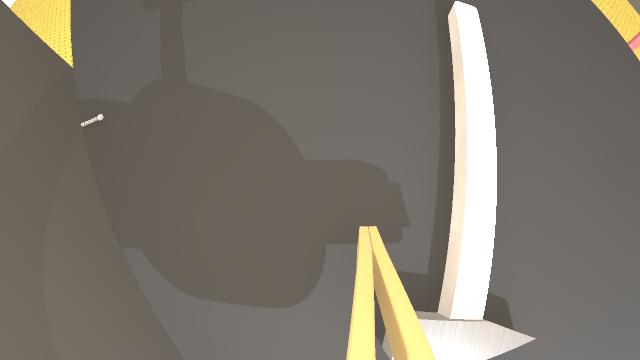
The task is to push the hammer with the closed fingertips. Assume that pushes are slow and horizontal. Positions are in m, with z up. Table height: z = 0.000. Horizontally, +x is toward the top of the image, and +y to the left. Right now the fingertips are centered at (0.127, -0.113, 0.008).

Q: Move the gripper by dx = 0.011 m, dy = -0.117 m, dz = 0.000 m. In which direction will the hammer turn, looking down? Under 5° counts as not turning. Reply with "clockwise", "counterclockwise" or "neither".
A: clockwise

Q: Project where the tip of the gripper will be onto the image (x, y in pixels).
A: (535, 209)

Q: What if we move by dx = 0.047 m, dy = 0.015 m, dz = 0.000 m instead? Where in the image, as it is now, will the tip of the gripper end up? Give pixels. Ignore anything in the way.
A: (336, 152)

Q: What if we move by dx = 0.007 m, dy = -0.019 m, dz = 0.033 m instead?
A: (421, 215)
